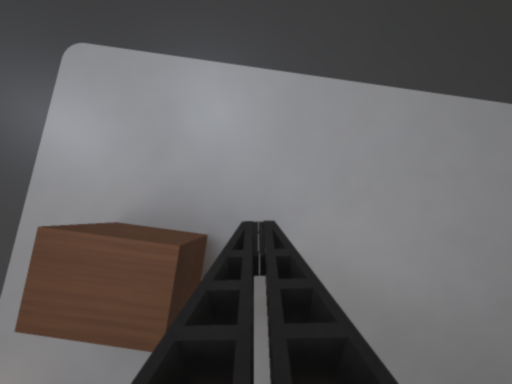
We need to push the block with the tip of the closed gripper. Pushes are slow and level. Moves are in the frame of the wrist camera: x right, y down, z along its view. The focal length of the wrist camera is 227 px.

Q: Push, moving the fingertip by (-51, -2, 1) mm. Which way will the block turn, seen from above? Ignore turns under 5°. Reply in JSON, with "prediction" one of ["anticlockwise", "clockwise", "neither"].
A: {"prediction": "neither"}

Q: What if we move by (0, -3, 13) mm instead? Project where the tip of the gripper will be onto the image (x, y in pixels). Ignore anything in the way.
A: (258, 221)

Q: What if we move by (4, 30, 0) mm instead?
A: (266, 297)
